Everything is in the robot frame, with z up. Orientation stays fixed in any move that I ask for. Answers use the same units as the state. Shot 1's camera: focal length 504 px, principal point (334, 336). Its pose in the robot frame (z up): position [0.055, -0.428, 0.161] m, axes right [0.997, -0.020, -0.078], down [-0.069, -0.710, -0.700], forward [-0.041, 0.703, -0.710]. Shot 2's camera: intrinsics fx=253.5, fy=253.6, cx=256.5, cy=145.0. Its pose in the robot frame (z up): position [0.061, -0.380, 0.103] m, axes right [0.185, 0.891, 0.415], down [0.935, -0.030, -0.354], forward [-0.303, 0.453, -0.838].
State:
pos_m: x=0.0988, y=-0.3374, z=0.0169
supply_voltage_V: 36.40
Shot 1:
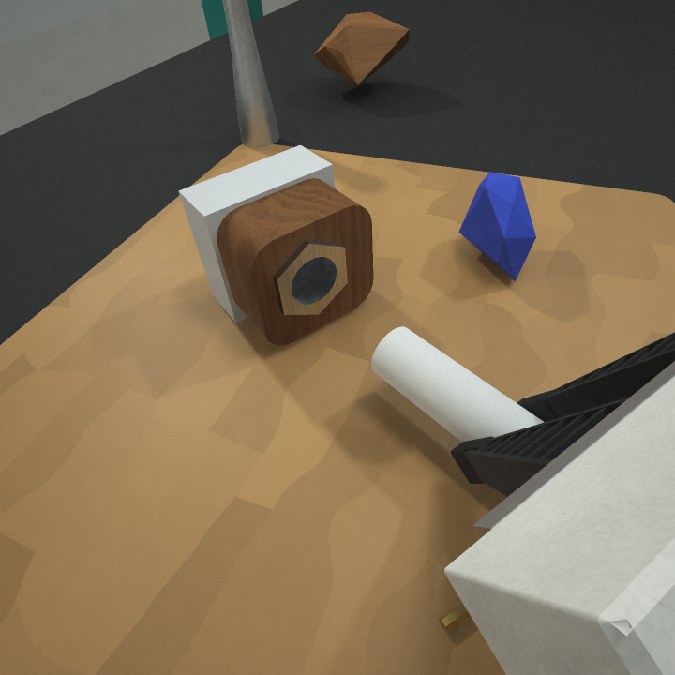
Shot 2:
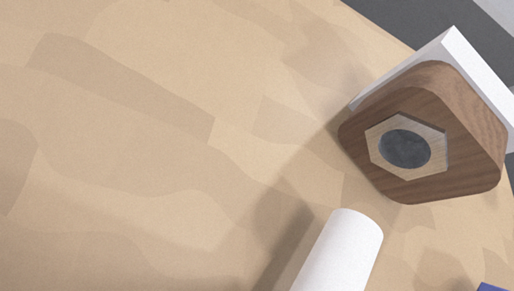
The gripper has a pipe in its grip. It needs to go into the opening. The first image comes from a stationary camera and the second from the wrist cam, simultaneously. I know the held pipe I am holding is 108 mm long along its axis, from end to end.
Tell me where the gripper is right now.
x=0.0988, y=-0.3374, z=0.0169
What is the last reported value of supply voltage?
36.40 V
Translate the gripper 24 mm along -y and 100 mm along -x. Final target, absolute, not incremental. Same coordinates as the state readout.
x=-0.0012, y=-0.3614, z=0.0169
